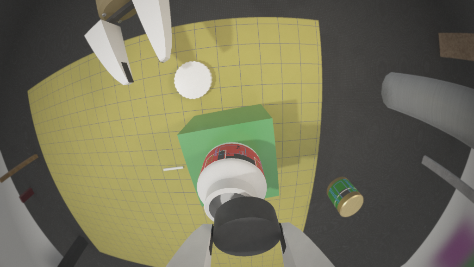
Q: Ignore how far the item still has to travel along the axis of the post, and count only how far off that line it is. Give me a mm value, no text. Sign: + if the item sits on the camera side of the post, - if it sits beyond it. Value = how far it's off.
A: -6.1

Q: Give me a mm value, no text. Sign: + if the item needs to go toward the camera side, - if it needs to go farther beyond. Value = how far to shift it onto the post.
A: 6.1

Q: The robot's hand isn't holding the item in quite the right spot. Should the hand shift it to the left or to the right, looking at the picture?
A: It should shift it to the left.
